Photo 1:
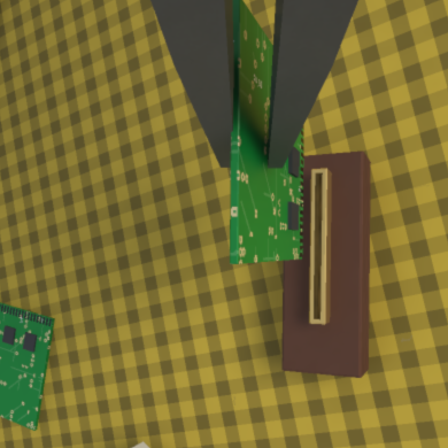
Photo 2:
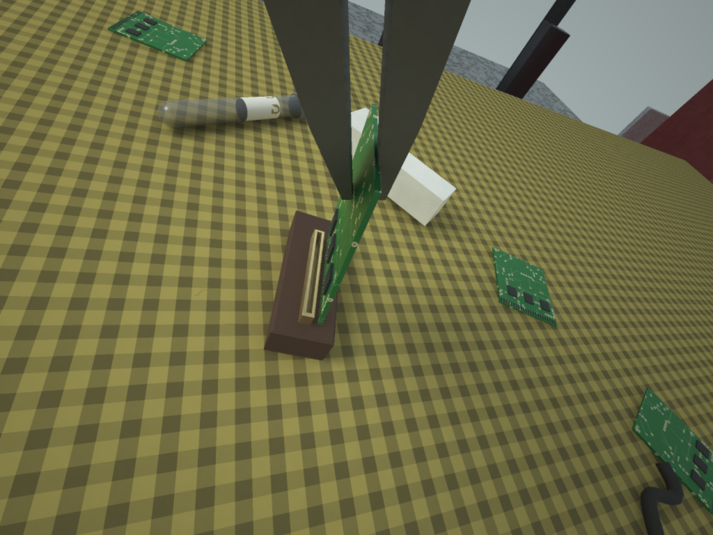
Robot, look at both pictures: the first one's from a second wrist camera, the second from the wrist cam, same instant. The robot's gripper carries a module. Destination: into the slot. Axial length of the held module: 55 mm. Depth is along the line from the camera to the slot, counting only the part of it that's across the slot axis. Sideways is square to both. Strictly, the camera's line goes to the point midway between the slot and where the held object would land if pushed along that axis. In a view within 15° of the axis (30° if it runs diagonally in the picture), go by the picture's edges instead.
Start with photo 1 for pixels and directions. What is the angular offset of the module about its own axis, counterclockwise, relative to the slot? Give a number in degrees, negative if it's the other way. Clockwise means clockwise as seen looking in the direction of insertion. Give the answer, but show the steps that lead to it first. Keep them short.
Across its leading end, its midline runs from (299, 257) to (301, 94)
Matched to the slot, that would run from (300, 257) to (300, 94)
So it's rolled about 1° clockwise
=> -1
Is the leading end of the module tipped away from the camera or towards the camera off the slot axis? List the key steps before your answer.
If it were straight, the module would be seen about 20° from end-on
It's seen about 15° from end-on
Its tail end leans 20 - 15 = 5° towards the camera, so its leading end points away from the camera
=> away
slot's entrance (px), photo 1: (317, 245)
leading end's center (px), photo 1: (300, 176)
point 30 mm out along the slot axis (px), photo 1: (291, 239)
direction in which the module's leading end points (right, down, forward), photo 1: [0.33, -0.03, 0.94]
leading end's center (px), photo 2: (325, 271)
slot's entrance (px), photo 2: (314, 268)
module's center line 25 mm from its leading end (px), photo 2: (343, 223)
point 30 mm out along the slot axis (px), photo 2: (335, 224)
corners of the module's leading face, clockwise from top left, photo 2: (327, 231), (331, 232), (322, 323), (317, 323)
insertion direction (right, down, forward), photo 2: [-0.37, 0.59, 0.72]
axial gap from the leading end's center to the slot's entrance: 22.1 mm
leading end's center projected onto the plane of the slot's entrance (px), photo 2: (309, 302)
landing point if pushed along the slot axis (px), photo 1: (319, 189)
